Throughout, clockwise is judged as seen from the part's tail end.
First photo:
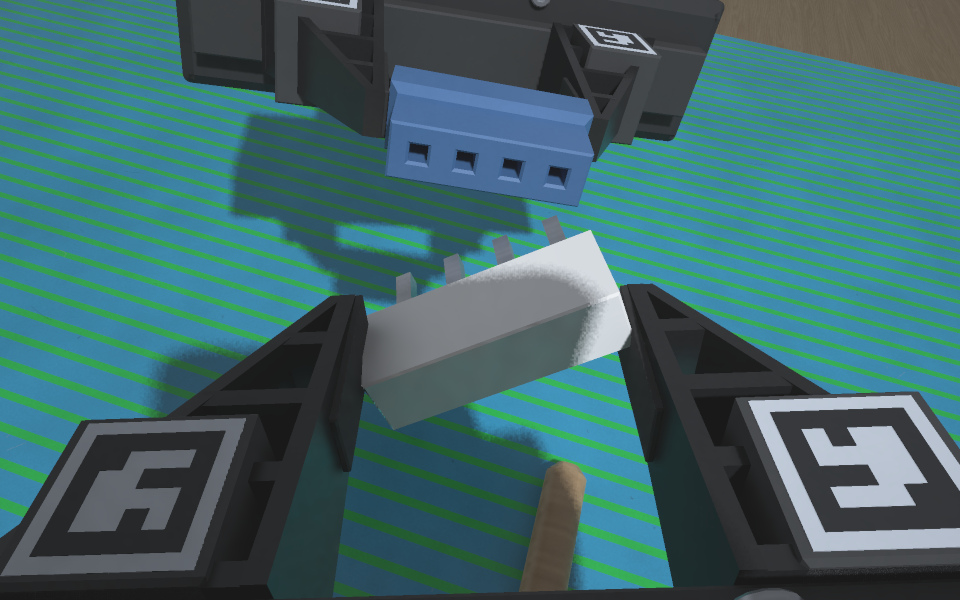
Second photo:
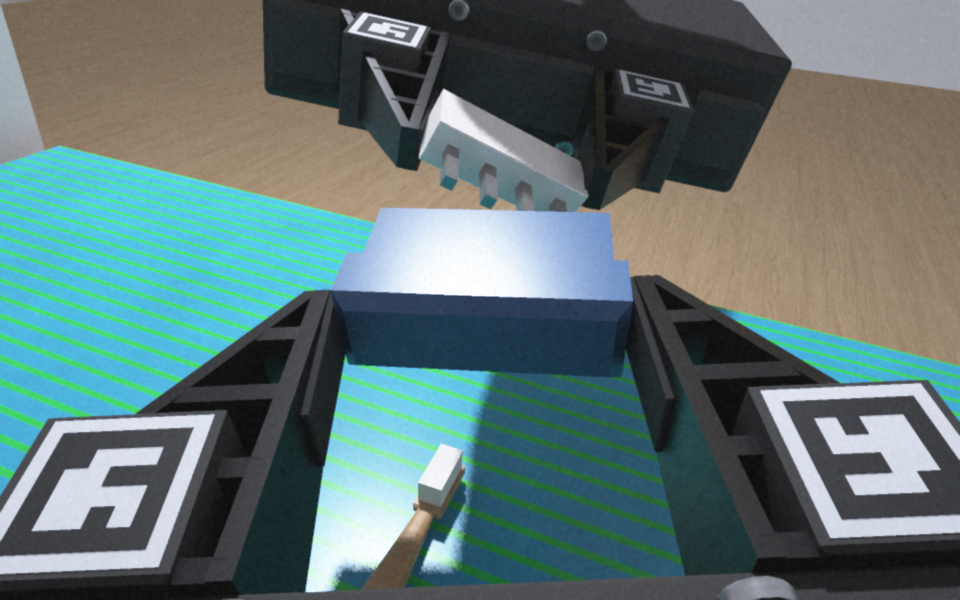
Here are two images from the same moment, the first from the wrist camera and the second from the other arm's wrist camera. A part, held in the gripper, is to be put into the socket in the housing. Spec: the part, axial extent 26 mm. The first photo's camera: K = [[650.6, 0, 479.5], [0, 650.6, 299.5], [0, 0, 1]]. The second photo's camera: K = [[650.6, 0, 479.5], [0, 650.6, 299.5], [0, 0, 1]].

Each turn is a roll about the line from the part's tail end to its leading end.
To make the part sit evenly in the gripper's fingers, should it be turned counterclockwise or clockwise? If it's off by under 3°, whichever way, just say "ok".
clockwise
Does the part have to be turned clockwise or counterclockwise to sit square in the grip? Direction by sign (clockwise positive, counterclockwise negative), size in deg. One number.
18.8
